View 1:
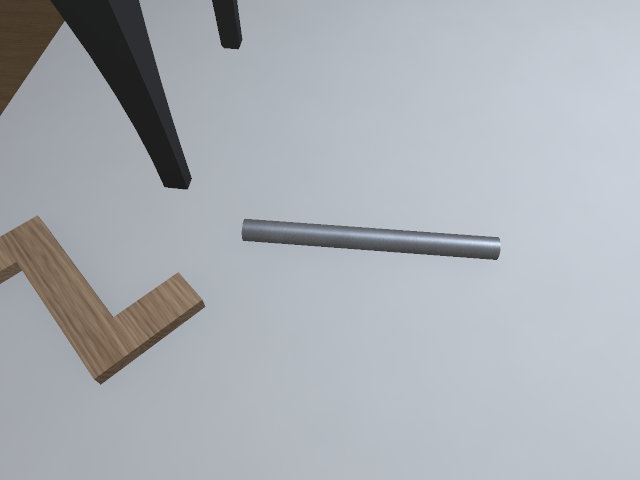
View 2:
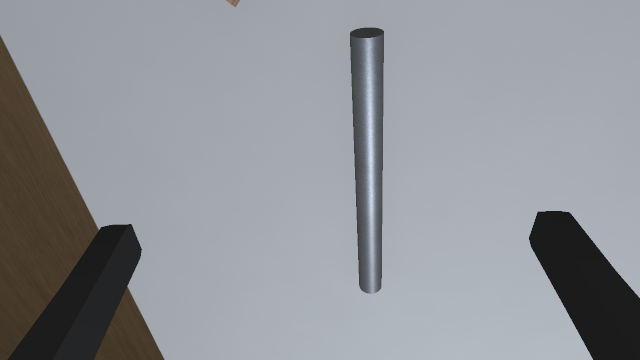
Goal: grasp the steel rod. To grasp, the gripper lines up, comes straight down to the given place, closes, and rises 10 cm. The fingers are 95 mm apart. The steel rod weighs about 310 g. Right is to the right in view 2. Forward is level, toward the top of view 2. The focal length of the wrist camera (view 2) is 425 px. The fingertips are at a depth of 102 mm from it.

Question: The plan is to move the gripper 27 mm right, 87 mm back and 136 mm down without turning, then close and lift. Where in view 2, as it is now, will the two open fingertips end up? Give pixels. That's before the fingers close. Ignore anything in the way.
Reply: (291, 186) and (445, 181)

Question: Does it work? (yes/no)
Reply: yes
